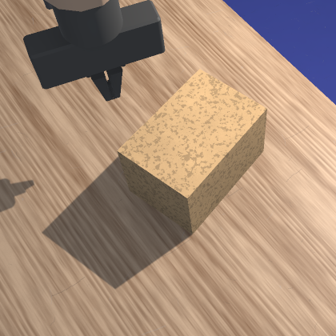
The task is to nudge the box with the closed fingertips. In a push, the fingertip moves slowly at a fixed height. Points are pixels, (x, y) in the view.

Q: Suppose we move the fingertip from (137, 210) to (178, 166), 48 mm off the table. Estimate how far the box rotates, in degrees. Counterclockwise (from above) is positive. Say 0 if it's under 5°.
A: 0
